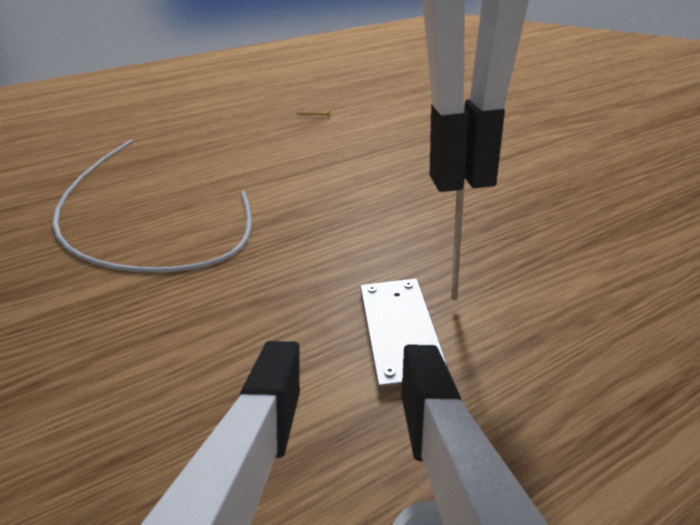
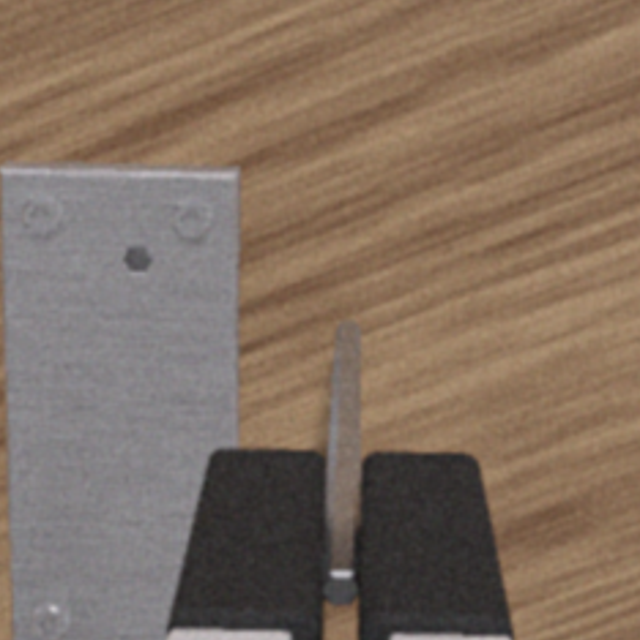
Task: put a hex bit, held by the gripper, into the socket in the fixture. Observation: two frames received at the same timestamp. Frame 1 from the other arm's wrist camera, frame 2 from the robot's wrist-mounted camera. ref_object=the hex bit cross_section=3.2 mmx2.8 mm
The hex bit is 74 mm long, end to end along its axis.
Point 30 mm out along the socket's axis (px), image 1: [395, 243]
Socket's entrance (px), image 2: [136, 260]
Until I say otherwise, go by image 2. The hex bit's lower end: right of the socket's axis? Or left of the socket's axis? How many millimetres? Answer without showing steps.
27.7 mm right
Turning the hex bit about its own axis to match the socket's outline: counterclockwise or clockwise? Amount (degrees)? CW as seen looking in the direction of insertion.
0.0 deg
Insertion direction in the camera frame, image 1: [0.08, 0.82, 0.57]
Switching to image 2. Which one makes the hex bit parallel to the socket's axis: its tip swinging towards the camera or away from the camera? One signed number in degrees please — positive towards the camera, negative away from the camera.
1.6
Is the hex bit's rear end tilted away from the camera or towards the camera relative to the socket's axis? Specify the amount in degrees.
1.6 deg towards
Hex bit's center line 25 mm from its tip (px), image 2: [346, 393]
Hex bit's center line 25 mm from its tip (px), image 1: [456, 255]
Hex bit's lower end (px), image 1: [454, 298]
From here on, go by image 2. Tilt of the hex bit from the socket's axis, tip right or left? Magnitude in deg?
0.5 deg right
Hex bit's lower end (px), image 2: [348, 330]
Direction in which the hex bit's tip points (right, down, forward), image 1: [0.08, 0.83, 0.55]
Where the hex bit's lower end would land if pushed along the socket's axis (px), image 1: [454, 299]
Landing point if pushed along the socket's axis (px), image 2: [348, 330]
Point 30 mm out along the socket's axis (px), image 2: [97, 333]
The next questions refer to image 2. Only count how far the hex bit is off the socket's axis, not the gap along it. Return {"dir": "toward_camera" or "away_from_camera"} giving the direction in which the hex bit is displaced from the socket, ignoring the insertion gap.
{"dir": "away_from_camera"}
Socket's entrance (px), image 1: [396, 294]
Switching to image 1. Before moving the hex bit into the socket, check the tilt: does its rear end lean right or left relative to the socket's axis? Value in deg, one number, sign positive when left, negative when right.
0.5
